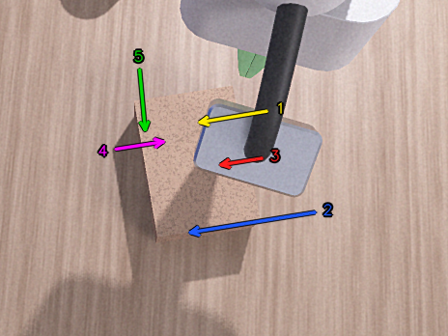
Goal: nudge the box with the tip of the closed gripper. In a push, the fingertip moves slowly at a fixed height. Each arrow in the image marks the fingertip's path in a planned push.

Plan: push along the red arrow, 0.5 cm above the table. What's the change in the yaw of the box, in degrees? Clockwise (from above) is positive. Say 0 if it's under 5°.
0
